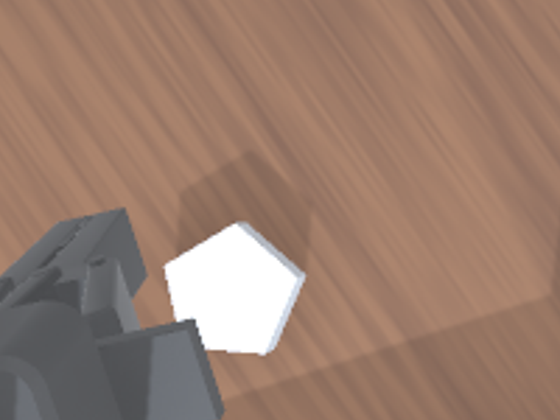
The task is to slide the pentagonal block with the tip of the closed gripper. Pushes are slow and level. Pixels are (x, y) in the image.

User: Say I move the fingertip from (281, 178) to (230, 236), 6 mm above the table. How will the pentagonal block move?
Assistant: It slides, and turns counterclockwise by about 30° (seen from above).
